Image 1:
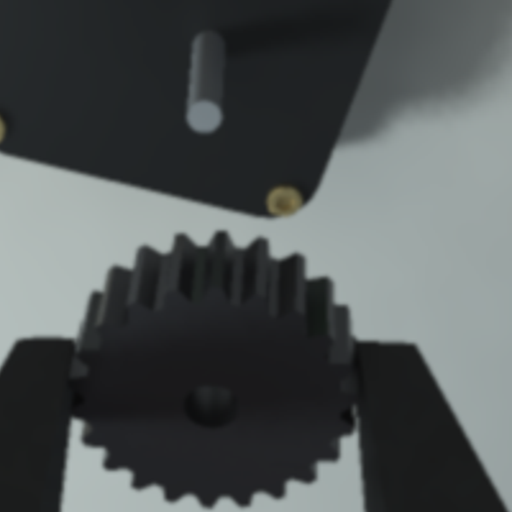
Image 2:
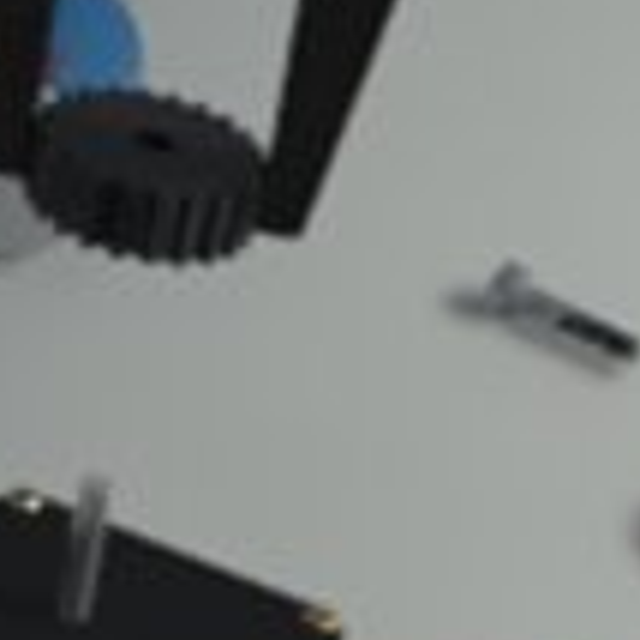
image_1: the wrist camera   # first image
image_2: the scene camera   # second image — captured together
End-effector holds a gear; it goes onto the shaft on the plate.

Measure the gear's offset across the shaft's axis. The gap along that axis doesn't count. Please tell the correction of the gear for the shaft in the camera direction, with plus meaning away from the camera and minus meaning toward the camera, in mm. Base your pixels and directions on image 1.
-11.3 mm
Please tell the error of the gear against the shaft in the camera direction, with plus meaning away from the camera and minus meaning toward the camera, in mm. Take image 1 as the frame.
+11.3 mm
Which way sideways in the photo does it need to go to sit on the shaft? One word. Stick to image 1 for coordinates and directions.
left
